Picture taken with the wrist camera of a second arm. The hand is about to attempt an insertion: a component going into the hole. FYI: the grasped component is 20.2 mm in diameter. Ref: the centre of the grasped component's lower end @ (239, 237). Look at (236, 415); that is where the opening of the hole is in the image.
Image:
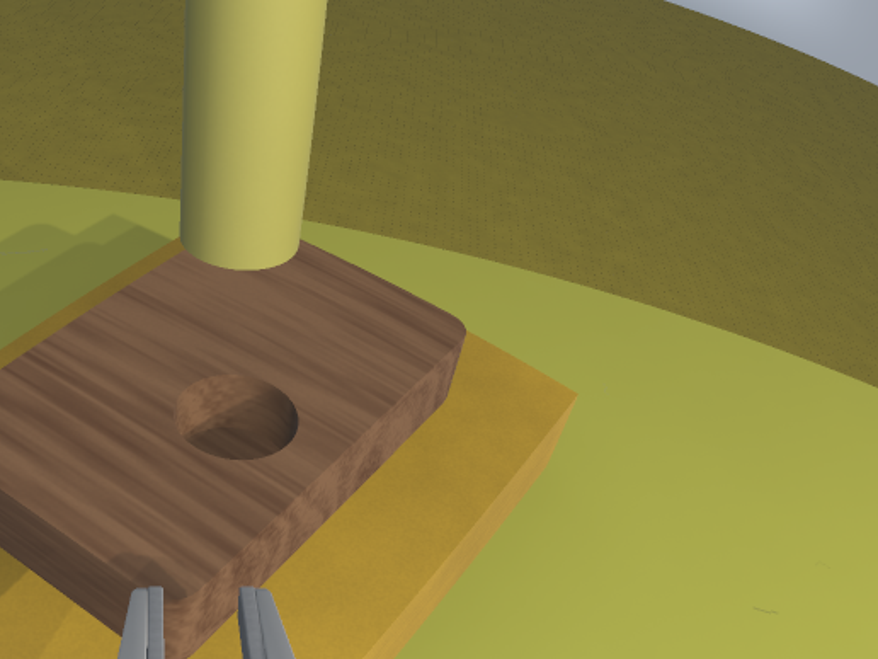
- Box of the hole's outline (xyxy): [173, 374, 298, 459]
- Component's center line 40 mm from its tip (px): (254, 17)
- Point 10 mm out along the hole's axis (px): (240, 377)
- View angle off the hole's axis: 47°
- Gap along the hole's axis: 42 mm
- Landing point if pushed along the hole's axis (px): (224, 414)
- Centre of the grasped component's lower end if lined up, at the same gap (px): (253, 238)
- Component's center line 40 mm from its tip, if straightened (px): (255, 18)

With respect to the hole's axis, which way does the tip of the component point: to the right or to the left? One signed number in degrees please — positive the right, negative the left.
0

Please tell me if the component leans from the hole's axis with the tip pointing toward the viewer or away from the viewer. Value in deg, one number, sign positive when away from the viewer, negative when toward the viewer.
0
